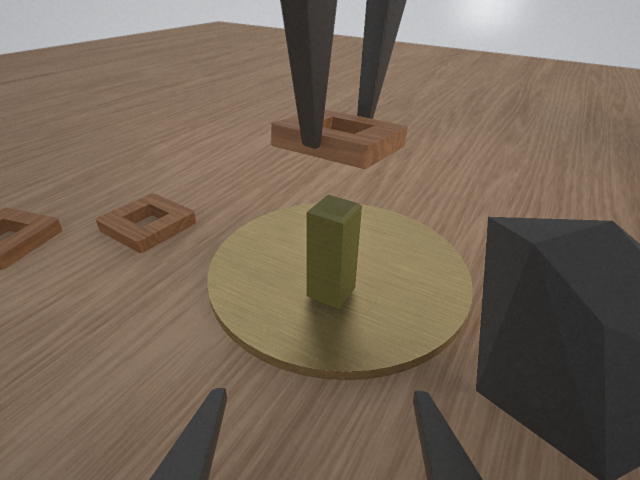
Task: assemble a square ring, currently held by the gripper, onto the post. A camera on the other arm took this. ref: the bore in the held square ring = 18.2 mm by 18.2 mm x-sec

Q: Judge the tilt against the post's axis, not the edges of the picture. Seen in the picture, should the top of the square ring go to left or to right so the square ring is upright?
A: left
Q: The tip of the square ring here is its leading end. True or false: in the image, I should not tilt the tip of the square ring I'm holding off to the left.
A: True
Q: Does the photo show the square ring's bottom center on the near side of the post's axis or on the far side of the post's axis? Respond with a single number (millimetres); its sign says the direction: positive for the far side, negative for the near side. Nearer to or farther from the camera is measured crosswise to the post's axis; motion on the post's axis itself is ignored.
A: 7.2
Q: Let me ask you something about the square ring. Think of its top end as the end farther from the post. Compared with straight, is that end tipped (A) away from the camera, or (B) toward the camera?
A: A
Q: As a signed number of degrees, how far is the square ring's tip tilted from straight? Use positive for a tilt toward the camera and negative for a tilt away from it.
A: +6°
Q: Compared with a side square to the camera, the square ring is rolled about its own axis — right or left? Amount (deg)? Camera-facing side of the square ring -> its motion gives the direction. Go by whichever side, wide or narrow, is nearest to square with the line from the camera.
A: 26° left
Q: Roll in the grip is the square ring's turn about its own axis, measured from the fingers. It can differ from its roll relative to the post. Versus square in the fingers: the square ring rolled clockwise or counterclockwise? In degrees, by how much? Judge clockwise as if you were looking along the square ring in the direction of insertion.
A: 0°
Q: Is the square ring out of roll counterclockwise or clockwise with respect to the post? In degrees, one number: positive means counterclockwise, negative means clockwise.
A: 0
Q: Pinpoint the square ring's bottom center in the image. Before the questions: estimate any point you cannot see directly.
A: [340, 145]
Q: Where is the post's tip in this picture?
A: [334, 205]
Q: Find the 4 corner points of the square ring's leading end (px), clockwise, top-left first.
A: [268, 145], [321, 127], [405, 146], [365, 169]
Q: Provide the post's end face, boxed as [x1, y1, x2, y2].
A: [311, 194, 357, 217]
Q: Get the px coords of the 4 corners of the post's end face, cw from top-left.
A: [311, 208], [328, 194], [357, 202], [341, 217]
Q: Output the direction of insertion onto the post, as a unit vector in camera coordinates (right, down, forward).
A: [-0.02, 0.83, 0.55]
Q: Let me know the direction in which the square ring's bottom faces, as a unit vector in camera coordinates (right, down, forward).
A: [-0.08, 0.88, 0.46]
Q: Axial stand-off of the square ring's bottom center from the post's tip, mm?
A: 21.8 mm
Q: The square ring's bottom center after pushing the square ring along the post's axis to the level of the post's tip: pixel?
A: [338, 196]
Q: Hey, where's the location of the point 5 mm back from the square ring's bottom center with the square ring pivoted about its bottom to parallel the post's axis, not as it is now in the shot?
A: [341, 132]
